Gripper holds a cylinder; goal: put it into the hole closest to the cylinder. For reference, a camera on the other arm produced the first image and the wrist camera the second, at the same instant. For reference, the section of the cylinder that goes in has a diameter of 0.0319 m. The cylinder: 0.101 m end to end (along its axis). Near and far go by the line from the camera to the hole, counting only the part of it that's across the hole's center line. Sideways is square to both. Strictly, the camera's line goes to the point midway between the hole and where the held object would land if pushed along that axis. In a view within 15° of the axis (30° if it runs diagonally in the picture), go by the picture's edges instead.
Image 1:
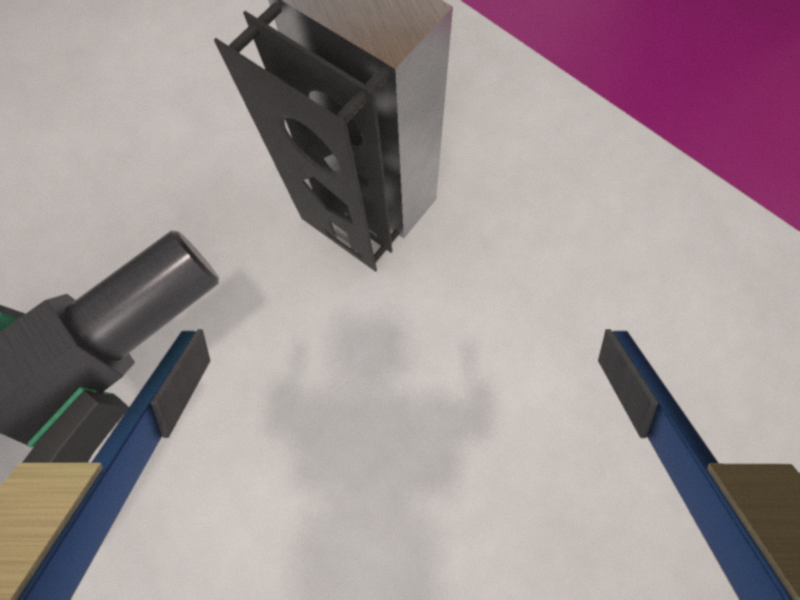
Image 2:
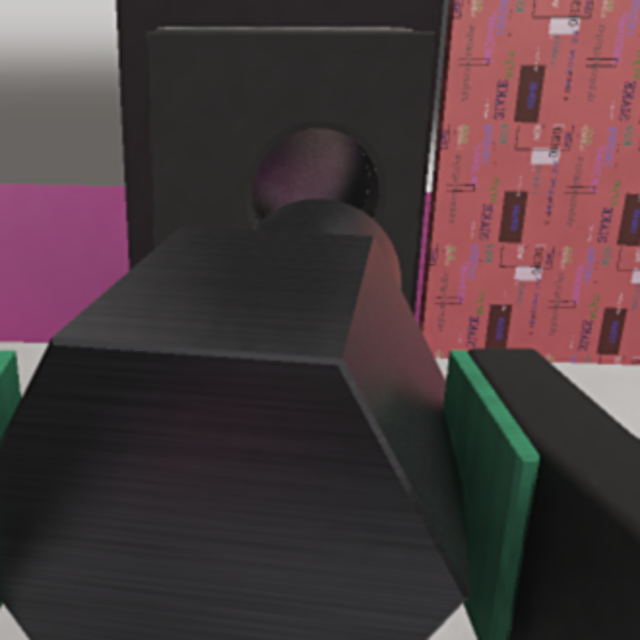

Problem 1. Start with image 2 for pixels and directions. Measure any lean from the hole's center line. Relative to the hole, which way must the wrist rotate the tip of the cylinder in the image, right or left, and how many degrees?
Left, 12 degrees
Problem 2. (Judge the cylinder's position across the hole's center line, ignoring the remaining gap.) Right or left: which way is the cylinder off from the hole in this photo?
It's off to the left.
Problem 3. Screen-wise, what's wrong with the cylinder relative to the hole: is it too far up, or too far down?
It's too far down on the screen.
